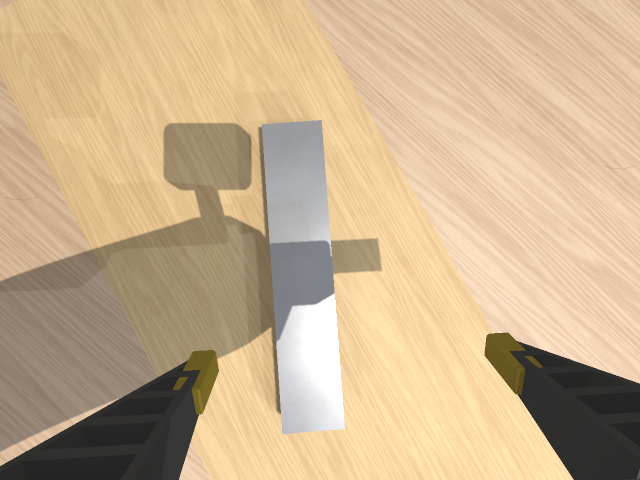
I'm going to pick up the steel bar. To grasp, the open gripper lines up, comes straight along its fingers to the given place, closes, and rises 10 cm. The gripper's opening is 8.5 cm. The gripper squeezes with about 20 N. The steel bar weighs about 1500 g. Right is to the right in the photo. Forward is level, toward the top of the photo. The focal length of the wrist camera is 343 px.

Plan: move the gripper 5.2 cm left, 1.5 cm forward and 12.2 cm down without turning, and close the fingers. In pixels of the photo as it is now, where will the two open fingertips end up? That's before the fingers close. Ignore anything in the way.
(192, 283) and (318, 276)

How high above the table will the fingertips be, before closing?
1.6 cm

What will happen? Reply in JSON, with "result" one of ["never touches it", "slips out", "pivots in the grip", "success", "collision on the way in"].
{"result": "collision on the way in"}
